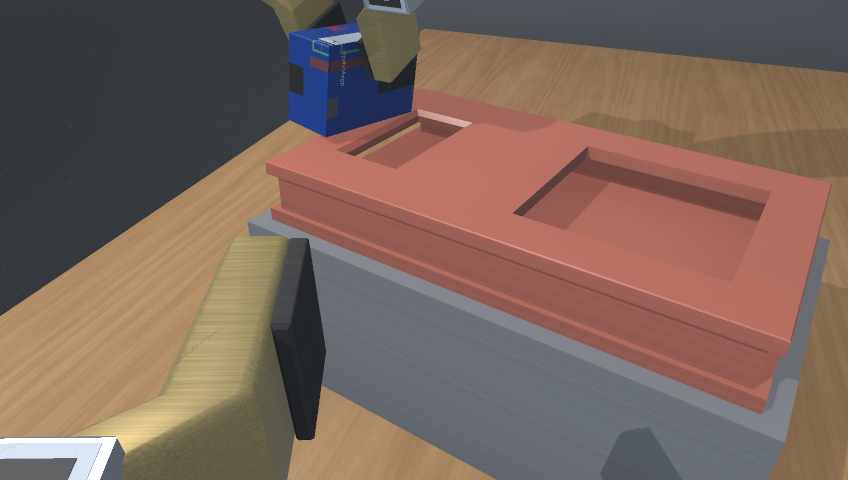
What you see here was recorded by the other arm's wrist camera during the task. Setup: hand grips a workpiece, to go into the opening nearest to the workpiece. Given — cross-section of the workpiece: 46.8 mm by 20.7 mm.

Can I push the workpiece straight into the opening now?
No. Swing the workpiece's tail end 5° left, pivoting on its lower end. Roll it 7° counterclockwise, as seen from its tail end. Shift the workpiece 21.1 mm right and 13.7 mm towards the camera. Then push it straight in.
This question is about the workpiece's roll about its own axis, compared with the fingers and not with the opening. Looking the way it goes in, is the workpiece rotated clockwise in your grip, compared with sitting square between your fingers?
Yes
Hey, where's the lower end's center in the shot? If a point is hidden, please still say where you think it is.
(352, 116)
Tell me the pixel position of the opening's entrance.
(407, 135)
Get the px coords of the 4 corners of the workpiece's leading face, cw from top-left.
(290, 120), (375, 98), (409, 112), (326, 137)
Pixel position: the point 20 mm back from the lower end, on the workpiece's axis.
(355, 65)
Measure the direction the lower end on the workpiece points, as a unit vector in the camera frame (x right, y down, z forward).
[-0.10, 0.85, 0.52]
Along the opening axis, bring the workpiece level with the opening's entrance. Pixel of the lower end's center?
(352, 122)
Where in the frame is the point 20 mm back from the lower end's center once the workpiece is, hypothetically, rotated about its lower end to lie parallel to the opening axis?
(350, 65)
